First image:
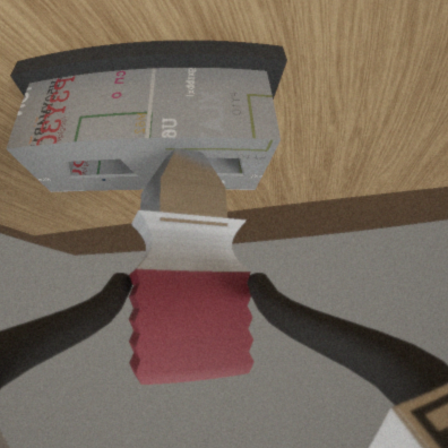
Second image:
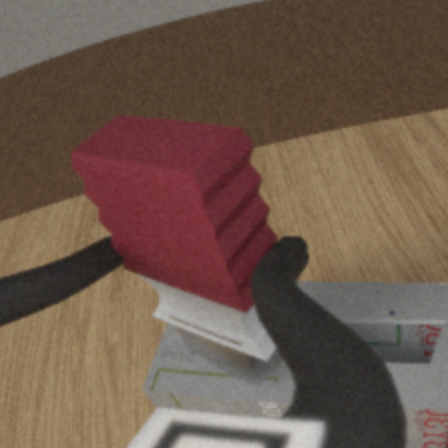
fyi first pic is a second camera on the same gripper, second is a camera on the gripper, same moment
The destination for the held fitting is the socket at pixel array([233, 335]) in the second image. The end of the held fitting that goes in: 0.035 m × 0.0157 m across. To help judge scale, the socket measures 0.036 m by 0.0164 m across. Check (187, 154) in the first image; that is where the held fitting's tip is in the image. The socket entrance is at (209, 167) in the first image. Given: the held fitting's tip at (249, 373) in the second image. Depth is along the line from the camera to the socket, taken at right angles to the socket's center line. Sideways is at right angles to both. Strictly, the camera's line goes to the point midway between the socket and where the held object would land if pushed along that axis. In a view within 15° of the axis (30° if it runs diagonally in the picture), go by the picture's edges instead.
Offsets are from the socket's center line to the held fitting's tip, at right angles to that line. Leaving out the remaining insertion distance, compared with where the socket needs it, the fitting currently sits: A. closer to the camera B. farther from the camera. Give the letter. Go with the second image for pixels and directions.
A
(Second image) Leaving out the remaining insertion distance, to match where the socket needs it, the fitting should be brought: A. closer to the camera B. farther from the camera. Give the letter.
B
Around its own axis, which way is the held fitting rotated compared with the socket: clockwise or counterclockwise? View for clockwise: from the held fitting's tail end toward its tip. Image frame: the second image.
clockwise
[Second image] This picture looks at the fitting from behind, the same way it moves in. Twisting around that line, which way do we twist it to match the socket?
Counterclockwise.
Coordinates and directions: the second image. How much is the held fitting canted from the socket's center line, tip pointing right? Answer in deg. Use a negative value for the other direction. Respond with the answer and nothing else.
1
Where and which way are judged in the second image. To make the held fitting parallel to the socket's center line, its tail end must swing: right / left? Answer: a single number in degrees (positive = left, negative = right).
-1
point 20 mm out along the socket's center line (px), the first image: (210, 206)
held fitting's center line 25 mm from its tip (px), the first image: (187, 209)
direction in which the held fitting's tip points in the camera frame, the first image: [-0.02, -0.95, 0.30]
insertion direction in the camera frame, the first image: [0.00, -0.96, 0.29]
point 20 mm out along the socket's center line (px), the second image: (218, 298)
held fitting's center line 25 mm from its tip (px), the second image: (226, 326)
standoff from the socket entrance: 0.0028 m
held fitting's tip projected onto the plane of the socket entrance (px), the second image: (251, 377)
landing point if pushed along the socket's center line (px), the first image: (187, 148)
